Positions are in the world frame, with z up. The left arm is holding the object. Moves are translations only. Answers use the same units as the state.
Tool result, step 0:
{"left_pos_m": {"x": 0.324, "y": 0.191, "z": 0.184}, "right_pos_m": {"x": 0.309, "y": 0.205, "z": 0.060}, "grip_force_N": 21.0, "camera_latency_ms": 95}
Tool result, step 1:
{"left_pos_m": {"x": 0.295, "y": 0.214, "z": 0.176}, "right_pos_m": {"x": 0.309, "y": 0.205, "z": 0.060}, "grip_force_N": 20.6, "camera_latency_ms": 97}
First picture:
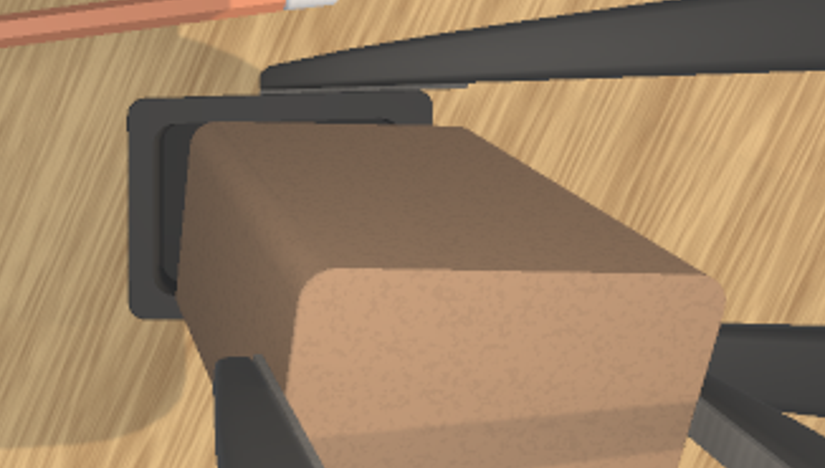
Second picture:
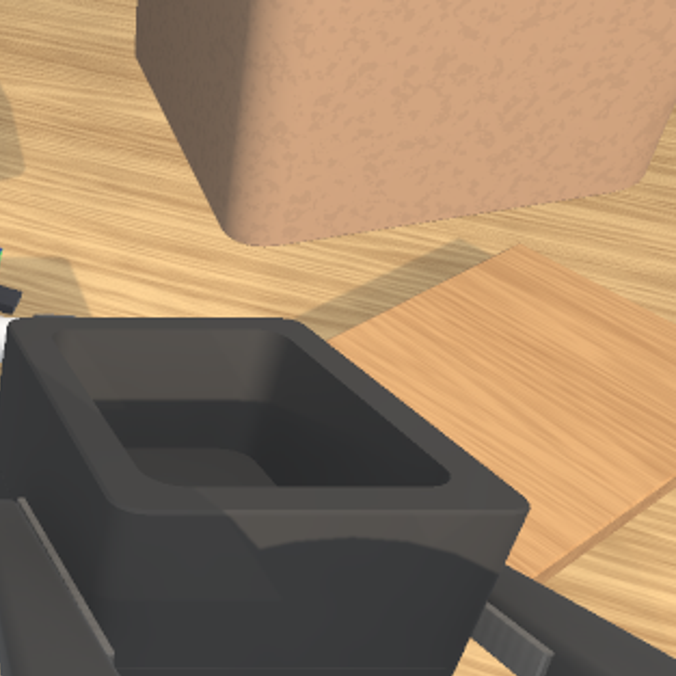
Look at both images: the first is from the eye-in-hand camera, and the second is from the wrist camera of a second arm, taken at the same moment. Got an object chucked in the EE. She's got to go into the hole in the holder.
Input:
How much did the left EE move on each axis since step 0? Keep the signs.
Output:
{"x": -0.029, "y": 0.023, "z": -0.008}
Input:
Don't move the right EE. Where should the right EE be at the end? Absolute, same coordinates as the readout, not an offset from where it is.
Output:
{"x": 0.309, "y": 0.205, "z": 0.060}
